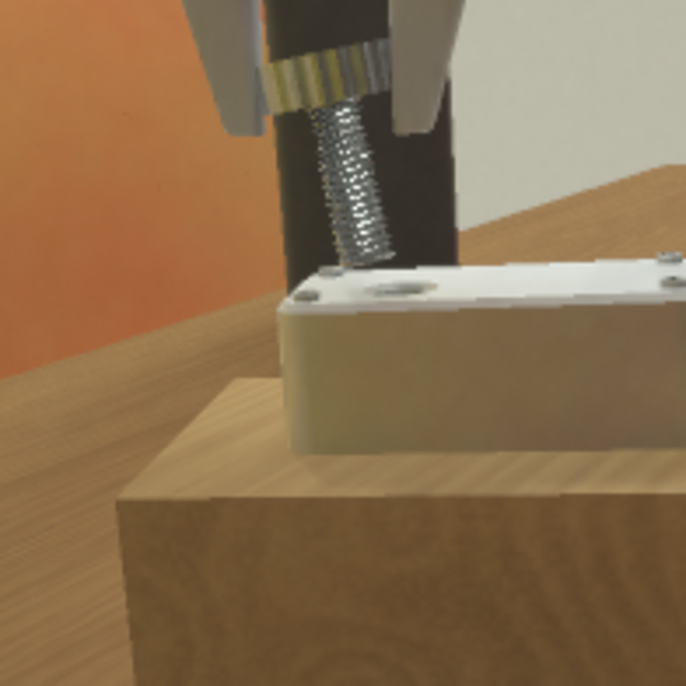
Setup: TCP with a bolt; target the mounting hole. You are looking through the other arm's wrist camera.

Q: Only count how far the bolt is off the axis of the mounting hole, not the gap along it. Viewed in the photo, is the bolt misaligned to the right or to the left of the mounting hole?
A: Left

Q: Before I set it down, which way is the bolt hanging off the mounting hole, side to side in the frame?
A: Left

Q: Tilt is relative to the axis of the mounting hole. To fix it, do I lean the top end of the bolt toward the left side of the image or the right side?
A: Right side
